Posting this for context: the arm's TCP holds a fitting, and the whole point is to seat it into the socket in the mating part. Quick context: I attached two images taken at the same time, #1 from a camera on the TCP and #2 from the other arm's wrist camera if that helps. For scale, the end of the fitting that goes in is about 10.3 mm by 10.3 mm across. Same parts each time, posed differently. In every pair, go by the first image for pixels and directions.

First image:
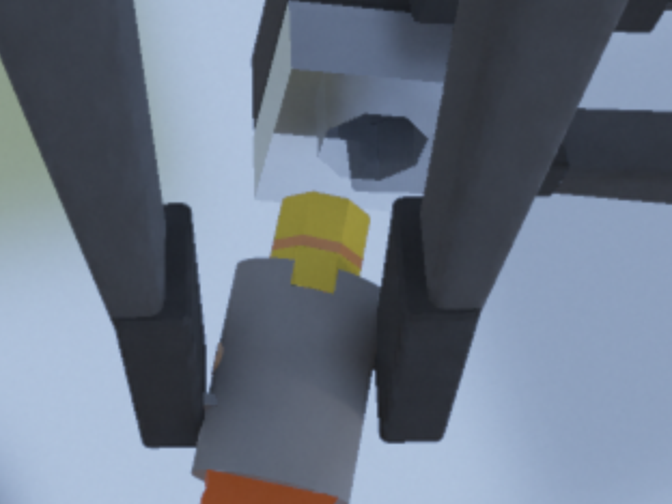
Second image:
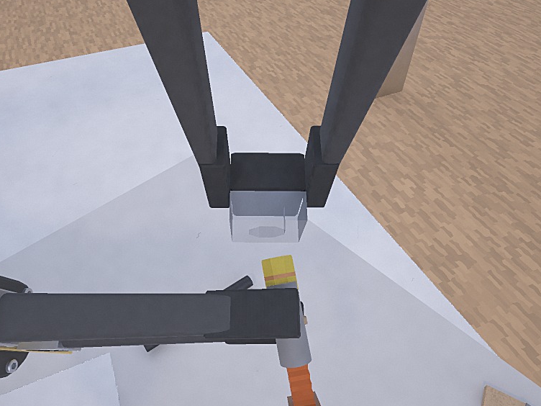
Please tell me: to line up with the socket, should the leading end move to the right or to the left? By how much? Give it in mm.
Right, 6 mm

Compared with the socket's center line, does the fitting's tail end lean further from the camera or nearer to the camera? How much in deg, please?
Further, 7 deg

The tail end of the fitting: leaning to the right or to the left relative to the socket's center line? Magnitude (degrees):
Left, 13 deg
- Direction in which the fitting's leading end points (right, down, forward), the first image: [0.20, -0.94, 0.29]
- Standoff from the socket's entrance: 7 mm

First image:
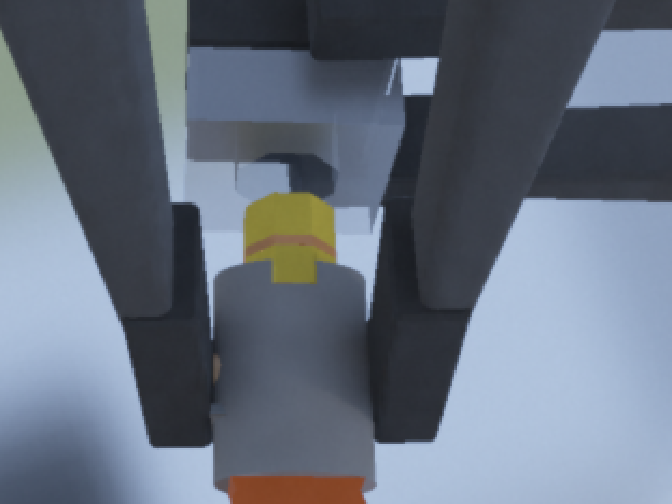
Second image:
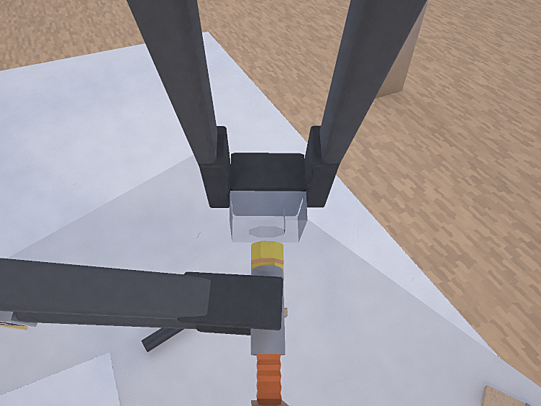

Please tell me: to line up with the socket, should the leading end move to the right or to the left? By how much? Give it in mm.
0 mm

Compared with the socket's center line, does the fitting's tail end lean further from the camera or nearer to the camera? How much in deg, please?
0 deg

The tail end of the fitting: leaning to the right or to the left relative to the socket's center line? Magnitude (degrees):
0 deg
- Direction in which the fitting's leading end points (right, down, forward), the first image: [0.00, -0.93, 0.38]
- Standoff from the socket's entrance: 5 mm

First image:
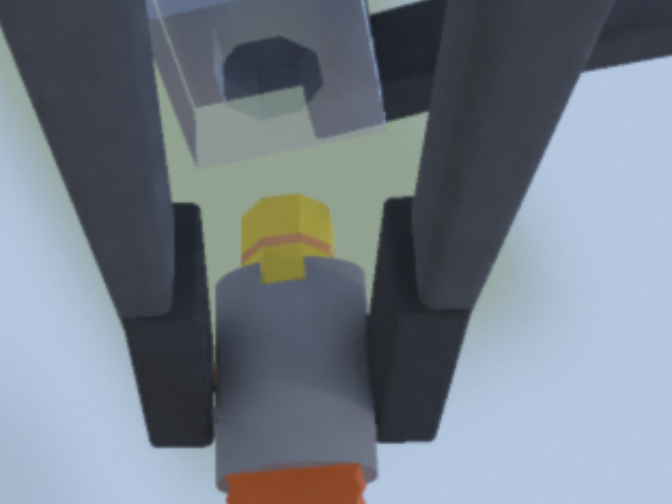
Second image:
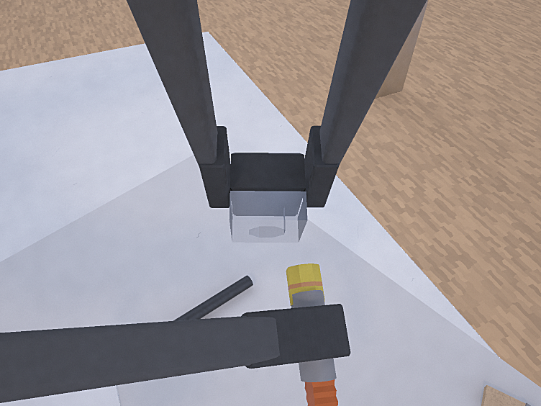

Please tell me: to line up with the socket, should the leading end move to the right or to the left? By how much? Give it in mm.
Left, 1 mm

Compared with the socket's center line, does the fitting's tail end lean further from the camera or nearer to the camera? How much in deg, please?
Further, 6 deg

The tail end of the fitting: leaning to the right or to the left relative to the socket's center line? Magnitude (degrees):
Left, 2 deg
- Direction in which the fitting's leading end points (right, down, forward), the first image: [-0.01, -0.90, 0.44]
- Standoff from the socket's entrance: 11 mm

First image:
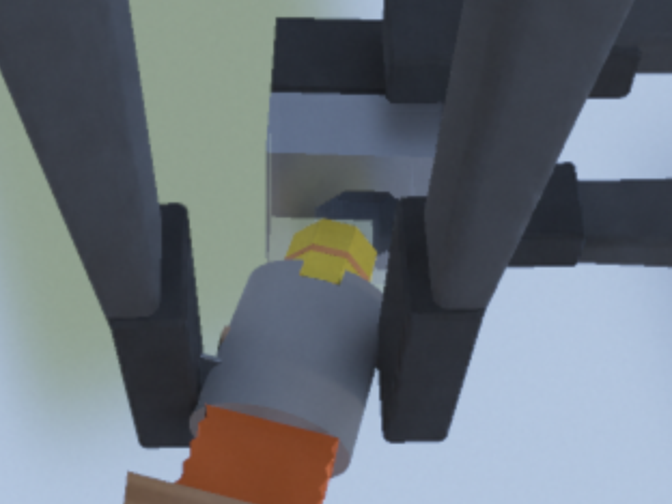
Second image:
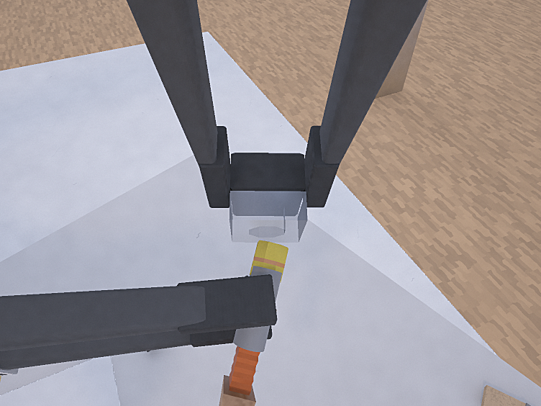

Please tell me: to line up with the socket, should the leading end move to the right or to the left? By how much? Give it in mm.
Right, 4 mm

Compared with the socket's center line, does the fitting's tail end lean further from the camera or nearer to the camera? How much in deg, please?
Nearer, 15 deg

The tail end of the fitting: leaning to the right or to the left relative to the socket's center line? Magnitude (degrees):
Left, 10 deg
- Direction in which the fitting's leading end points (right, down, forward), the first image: [0.26, -0.67, 0.69]
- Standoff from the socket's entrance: 3 mm
